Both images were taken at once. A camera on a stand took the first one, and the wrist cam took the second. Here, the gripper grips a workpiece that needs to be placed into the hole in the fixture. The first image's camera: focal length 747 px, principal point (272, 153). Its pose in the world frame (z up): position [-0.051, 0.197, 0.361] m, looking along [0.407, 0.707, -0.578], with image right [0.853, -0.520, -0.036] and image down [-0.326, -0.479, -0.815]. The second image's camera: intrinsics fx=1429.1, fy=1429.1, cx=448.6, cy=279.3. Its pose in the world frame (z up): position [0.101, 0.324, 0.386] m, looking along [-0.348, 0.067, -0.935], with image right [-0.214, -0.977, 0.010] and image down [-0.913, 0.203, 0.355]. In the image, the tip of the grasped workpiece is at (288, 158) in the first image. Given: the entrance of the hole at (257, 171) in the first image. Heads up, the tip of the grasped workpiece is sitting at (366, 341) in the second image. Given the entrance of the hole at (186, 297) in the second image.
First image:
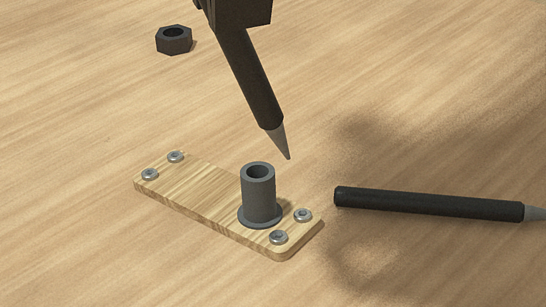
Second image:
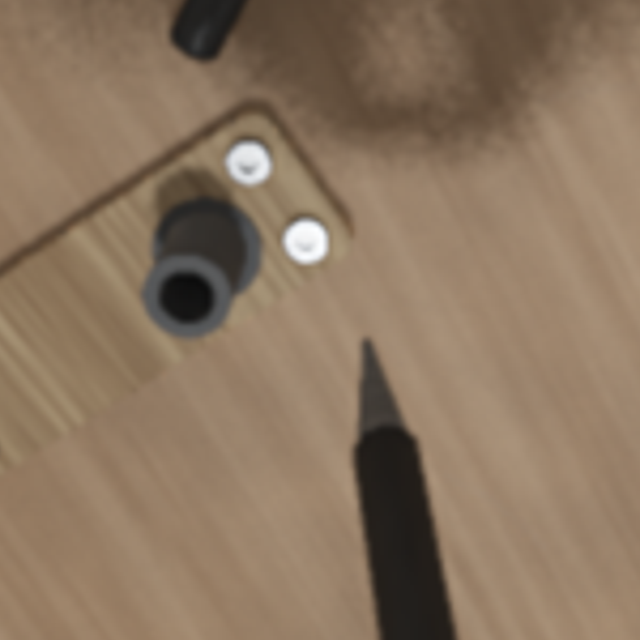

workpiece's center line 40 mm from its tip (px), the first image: (243, 60)
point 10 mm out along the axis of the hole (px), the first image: (255, 146)
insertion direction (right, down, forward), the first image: [0.04, 0.82, 0.58]
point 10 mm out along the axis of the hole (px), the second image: (173, 327)
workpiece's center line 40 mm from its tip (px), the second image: (416, 627)
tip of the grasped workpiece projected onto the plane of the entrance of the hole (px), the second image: (373, 277)
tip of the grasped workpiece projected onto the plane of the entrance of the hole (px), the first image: (290, 213)
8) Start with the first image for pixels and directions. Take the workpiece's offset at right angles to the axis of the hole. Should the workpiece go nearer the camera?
No
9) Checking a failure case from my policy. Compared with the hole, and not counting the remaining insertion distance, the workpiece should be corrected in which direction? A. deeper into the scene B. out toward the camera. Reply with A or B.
A
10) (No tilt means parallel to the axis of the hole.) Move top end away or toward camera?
away
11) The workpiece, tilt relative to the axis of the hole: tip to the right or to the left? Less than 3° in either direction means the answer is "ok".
right
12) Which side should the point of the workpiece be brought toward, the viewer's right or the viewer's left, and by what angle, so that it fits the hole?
The viewer's left, 15°
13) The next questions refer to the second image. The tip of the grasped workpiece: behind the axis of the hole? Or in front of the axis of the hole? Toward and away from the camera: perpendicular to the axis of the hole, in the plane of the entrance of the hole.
in front
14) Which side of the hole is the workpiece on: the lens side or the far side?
the lens side
